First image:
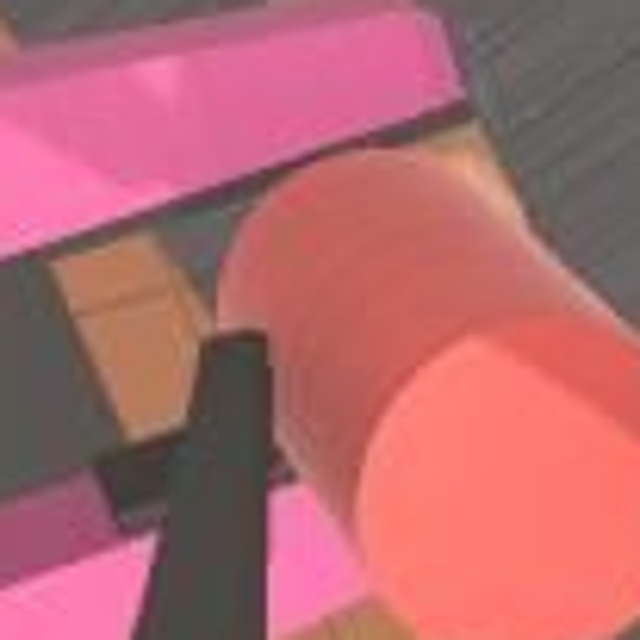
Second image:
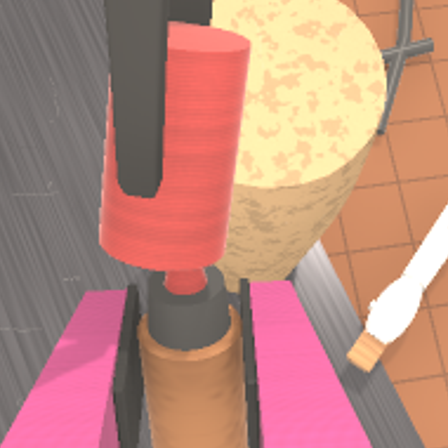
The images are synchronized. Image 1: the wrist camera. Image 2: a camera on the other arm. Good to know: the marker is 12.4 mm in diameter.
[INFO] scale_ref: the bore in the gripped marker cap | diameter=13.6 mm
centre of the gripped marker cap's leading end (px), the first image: (368, 296)
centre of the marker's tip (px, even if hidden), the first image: (420, 312)
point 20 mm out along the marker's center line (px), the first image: (449, 403)
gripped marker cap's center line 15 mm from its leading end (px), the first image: (448, 391)
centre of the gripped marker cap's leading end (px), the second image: (162, 244)
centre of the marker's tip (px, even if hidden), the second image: (183, 252)
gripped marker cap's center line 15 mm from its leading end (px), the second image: (172, 139)
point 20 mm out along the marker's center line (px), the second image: (171, 124)
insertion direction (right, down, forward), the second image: [0.03, 0.83, 0.56]
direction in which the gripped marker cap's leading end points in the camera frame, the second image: [-0.13, 0.91, 0.39]
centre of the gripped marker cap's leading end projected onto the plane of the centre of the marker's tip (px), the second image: (164, 264)
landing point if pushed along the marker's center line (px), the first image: (364, 283)

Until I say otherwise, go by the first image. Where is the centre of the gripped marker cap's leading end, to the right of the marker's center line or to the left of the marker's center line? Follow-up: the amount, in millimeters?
left, 3.2 mm

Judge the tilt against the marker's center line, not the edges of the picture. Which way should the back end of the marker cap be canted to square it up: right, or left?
It should be canted left.

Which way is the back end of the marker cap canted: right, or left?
It's canted right.

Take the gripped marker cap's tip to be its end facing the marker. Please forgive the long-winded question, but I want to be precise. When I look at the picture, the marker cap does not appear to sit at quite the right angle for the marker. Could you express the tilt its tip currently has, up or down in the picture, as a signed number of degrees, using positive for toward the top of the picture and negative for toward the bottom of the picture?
+6°

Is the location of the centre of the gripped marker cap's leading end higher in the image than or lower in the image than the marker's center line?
higher

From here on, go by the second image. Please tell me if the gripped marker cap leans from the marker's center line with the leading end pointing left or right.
left
